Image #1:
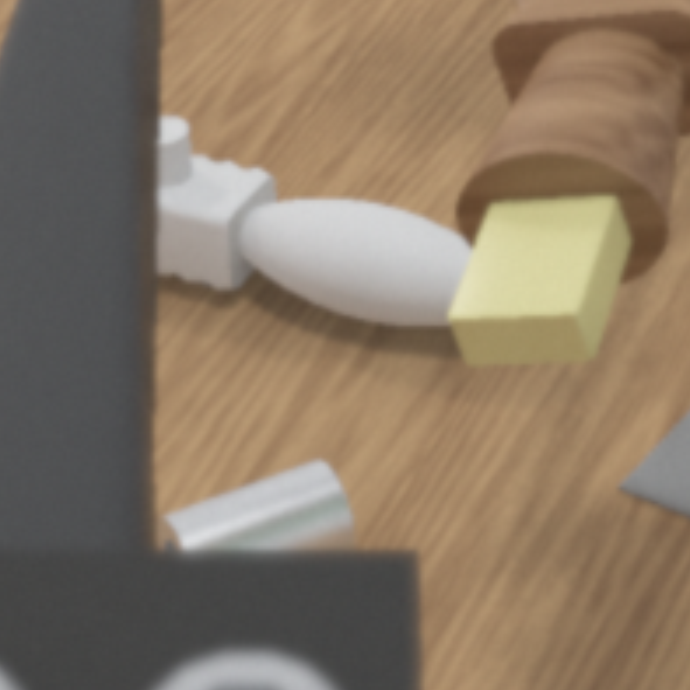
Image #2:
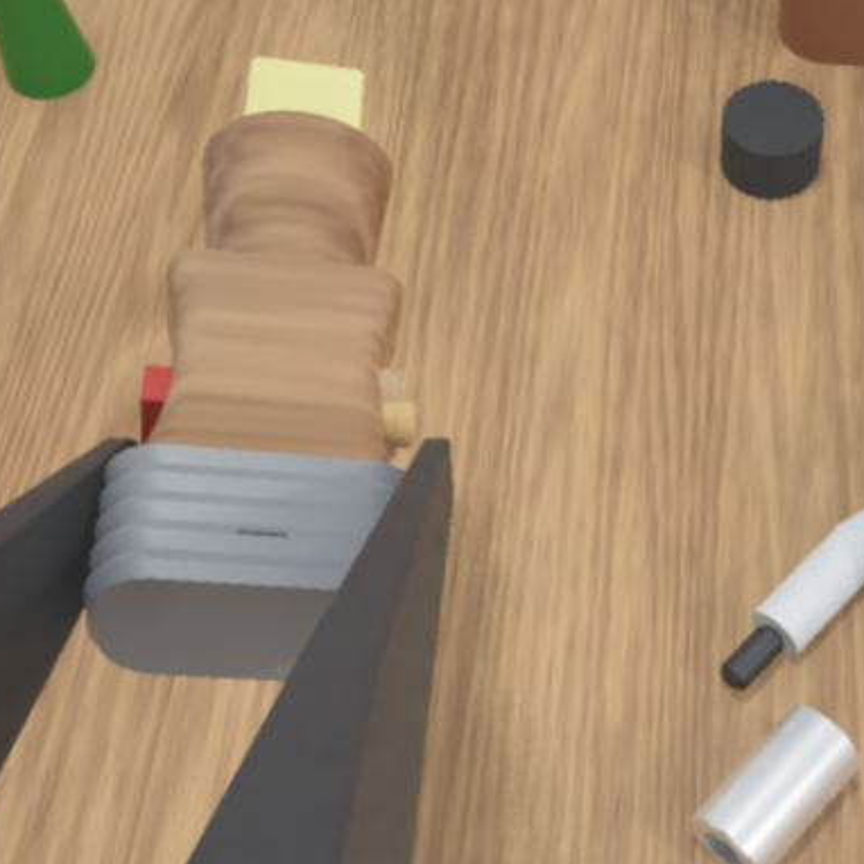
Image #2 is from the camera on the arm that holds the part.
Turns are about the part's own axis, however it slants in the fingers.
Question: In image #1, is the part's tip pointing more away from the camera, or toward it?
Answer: Toward

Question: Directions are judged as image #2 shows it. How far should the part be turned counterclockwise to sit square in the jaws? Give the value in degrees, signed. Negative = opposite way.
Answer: 13
